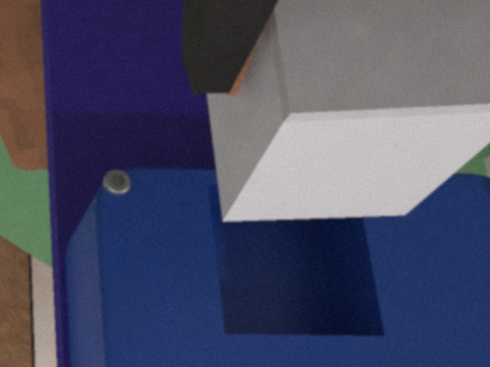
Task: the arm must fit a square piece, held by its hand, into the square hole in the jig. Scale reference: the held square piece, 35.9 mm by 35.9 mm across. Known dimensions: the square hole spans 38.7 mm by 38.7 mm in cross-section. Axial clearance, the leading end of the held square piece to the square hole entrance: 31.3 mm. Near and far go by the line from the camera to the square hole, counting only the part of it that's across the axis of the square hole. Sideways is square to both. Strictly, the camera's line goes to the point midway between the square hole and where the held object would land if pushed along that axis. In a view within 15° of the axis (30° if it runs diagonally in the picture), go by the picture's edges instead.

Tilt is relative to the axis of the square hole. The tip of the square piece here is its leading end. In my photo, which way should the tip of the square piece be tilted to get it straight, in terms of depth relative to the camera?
Toward the camera
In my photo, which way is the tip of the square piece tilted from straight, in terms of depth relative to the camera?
Away from the camera
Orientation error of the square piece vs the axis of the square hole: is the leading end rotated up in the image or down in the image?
Down
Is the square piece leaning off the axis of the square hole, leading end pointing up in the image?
No
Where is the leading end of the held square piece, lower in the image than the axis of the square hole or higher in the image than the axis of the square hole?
Higher
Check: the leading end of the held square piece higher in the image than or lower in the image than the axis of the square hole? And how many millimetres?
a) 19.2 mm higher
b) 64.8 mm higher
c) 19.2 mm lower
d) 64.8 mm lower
a
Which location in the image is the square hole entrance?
(293, 258)
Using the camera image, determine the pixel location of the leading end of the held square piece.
(298, 142)
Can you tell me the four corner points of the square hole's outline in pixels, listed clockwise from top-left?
(207, 184), (357, 187), (384, 336), (225, 333)
